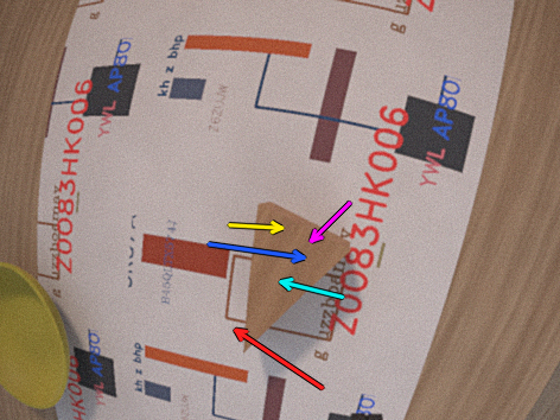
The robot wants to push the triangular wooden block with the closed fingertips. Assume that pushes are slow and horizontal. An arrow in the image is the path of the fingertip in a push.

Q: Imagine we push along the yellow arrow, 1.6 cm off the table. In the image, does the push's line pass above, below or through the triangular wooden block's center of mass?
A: Above it

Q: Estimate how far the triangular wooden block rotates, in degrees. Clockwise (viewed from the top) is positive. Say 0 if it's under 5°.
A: 24
